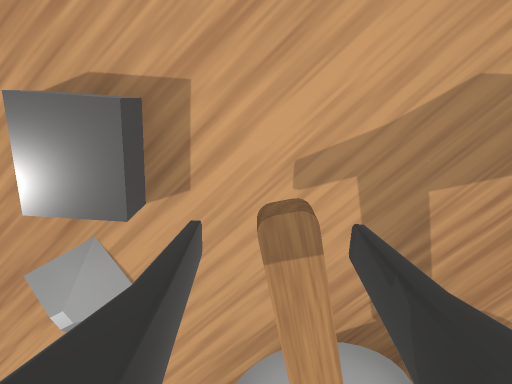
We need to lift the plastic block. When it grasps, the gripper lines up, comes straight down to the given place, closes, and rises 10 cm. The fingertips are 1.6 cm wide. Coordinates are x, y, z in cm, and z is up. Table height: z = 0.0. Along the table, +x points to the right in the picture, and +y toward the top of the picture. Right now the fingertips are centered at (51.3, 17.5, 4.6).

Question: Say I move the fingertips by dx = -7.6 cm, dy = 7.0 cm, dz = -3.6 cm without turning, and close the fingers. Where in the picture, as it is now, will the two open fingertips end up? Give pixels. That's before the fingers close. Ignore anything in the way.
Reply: (41, 63) and (176, 67)

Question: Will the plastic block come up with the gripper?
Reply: No

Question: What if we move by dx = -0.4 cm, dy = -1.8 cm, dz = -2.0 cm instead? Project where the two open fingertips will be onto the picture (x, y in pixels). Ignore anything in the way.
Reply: (203, 252) and (328, 255)

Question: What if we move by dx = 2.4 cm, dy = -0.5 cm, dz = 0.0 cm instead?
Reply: (258, 247) and (404, 251)
